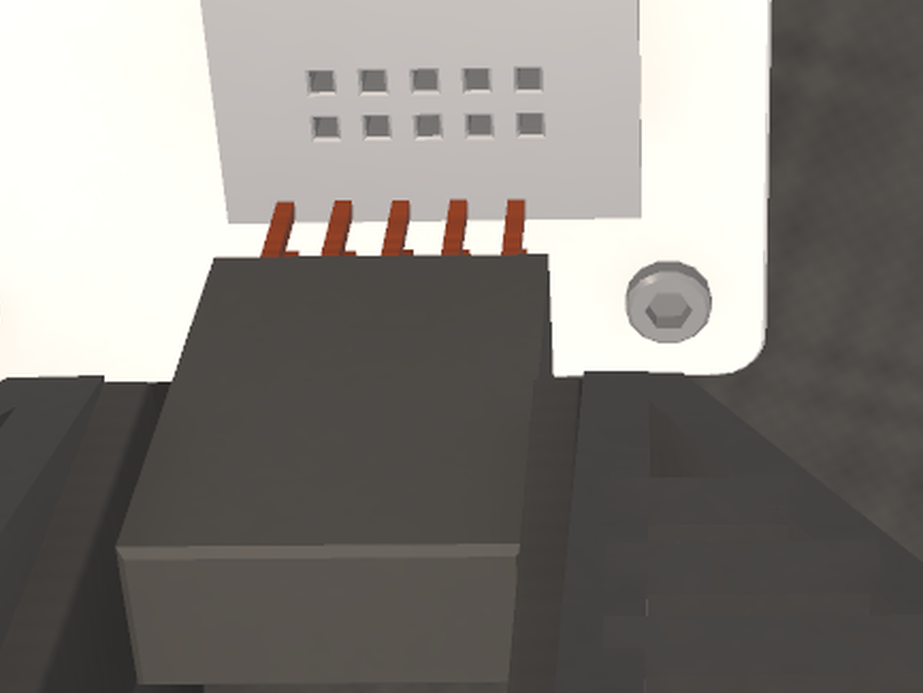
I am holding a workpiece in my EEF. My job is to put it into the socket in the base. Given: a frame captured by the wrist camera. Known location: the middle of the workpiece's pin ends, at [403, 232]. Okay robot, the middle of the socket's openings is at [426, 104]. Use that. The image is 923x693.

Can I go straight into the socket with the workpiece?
Yes. It's lined up and straight, so push it straight in.
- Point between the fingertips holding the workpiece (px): [352, 461]
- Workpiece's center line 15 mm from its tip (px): [363, 433]
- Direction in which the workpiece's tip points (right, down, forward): [0.01, -0.48, 0.88]
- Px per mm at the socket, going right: 20.4
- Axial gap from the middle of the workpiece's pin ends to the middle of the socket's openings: 12.2 mm
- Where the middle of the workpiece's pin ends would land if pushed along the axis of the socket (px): [426, 102]
